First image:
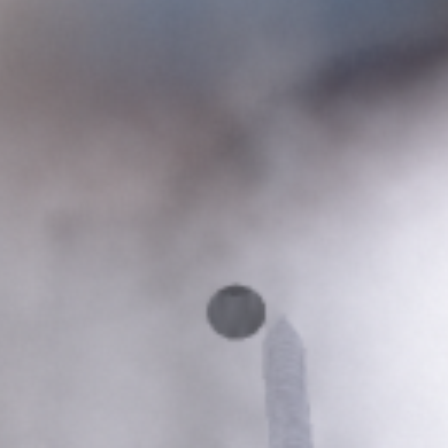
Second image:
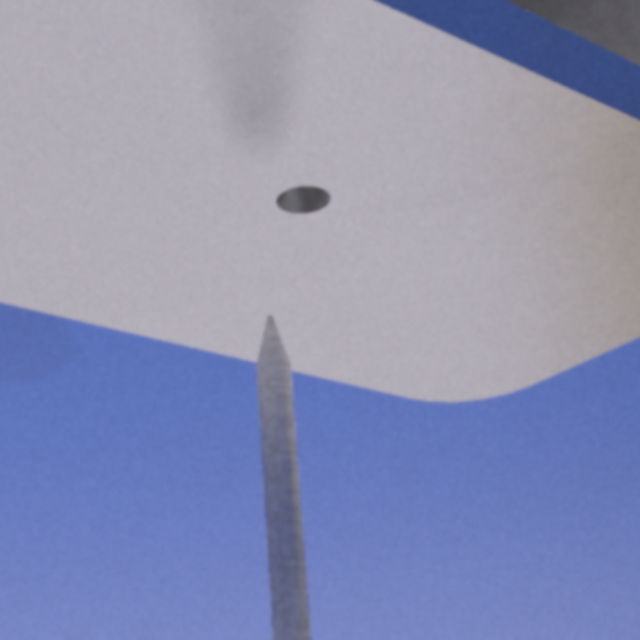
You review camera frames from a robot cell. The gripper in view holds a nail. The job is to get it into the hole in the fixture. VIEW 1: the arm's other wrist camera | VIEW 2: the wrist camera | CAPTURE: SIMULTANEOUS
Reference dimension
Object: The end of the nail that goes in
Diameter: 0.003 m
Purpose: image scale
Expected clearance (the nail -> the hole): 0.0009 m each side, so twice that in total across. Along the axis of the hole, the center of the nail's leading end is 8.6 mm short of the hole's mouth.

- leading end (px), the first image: (281, 315)
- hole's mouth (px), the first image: (236, 312)
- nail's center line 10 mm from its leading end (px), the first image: (286, 388)
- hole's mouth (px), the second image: (303, 200)
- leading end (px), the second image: (270, 315)
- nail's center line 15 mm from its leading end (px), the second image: (281, 491)
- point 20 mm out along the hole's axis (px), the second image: (322, 421)
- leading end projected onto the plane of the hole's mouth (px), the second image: (264, 229)
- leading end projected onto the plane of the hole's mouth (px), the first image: (276, 255)
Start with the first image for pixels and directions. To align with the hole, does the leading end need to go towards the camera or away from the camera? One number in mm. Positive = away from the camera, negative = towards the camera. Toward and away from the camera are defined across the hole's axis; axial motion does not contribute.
4.8
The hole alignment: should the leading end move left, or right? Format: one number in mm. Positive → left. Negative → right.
3.5
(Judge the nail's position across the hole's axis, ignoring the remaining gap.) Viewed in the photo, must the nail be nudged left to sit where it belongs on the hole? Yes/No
Yes
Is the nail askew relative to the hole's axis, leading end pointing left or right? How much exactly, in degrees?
0°
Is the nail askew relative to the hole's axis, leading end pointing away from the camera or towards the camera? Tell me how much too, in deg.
4° away
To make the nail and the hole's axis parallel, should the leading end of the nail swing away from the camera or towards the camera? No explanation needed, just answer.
towards
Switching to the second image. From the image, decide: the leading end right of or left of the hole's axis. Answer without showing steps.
left
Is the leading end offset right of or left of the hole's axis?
left
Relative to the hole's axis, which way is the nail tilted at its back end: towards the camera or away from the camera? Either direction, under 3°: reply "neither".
away
